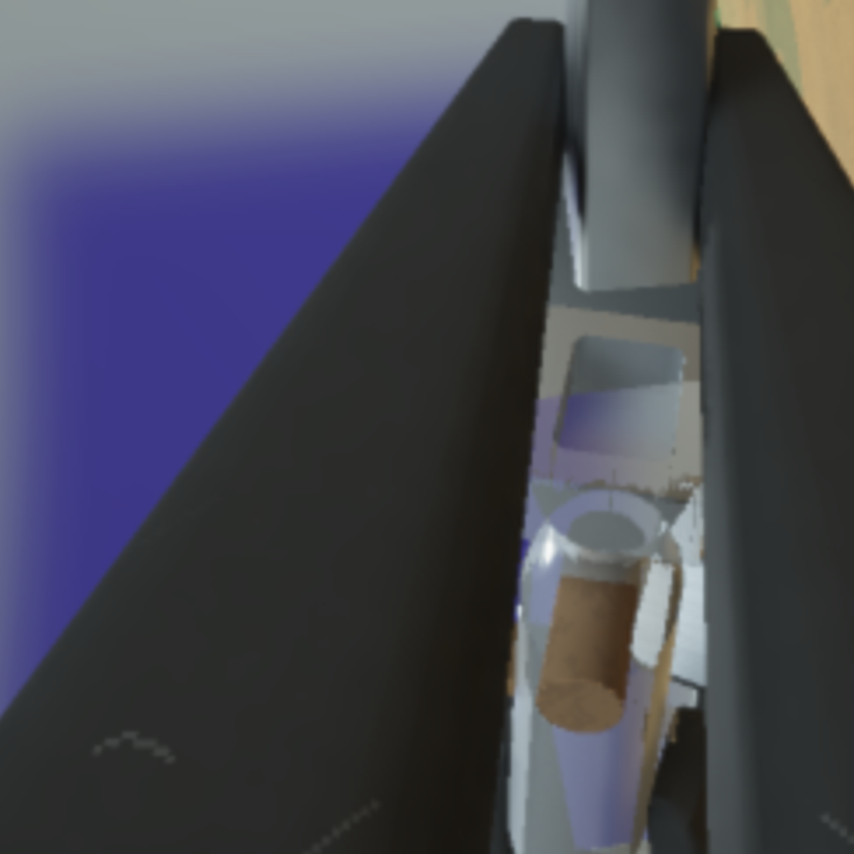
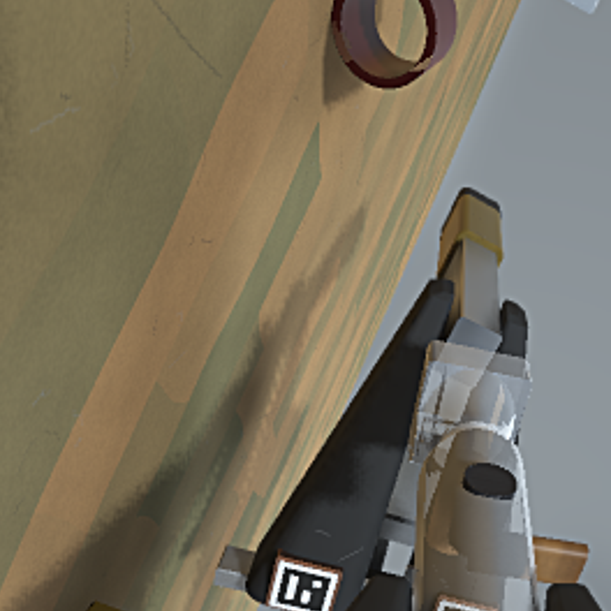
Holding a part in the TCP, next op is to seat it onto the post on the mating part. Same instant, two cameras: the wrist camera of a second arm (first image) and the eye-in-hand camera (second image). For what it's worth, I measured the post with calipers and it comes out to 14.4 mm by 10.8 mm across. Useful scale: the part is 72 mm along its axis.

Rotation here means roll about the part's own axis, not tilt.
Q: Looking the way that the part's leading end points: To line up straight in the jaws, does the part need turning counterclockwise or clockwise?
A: counterclockwise

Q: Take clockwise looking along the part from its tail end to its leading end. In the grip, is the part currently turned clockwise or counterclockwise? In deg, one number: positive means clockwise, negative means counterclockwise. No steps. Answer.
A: 12

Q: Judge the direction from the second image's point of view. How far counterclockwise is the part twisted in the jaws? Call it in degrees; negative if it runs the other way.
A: -12

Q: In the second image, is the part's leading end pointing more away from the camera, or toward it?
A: away
